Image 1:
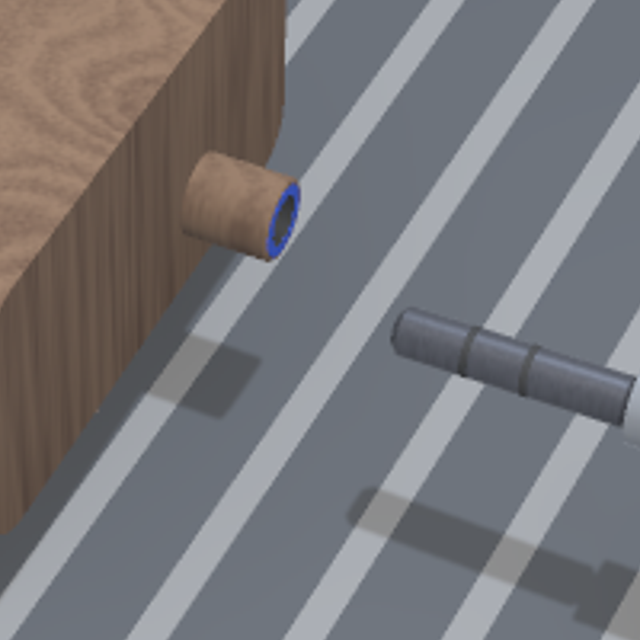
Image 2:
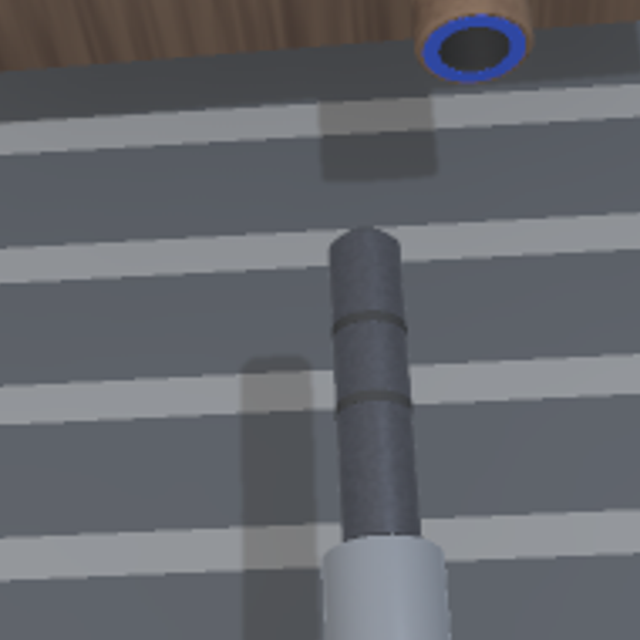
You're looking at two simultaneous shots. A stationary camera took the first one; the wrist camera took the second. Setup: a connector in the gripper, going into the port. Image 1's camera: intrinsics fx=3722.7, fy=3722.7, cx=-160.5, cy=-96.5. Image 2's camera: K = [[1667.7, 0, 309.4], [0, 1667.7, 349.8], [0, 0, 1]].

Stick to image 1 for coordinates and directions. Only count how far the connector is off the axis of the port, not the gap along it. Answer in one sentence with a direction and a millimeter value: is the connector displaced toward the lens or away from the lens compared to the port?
It is displaced 8.0 mm toward the lens.
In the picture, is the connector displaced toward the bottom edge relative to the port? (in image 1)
Yes
